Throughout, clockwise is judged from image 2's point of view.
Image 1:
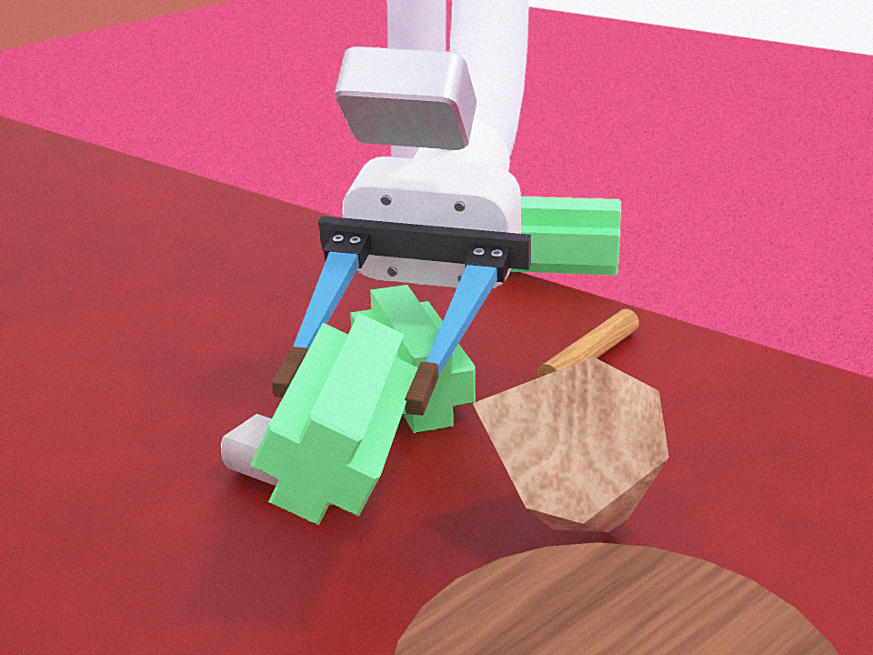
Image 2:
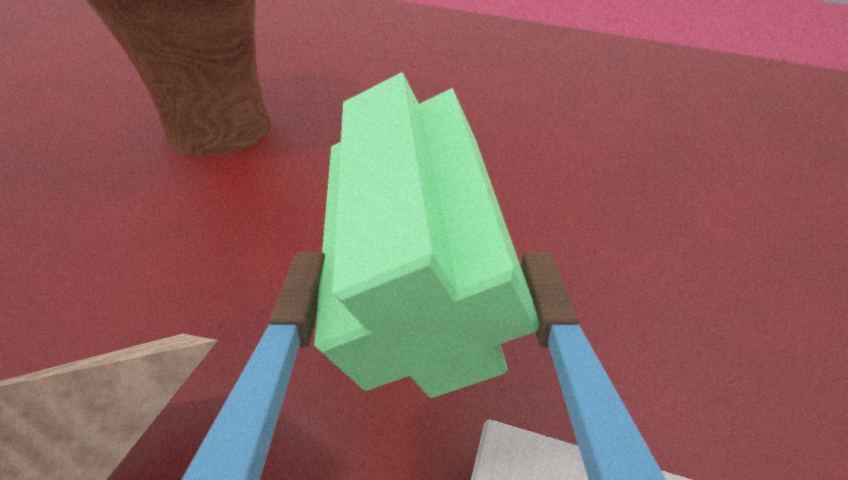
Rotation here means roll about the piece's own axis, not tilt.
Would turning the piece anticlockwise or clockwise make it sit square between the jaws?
Clockwise

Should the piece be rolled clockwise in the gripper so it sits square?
Yes

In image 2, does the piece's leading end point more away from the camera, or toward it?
Away
